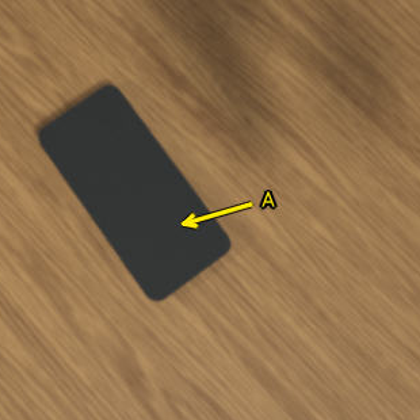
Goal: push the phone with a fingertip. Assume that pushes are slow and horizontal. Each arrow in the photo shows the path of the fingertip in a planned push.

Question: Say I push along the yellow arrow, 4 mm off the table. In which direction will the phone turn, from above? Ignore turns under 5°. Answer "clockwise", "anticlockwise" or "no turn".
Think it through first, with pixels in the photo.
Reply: The push goes from [250, 204] to [183, 223].
In the photo, it goes mostly left.
The center of mass is at [132, 189].
The push's line passes below the center of mass.
Pushing left, below the center of mass, turns it clockwise.
Answer: clockwise
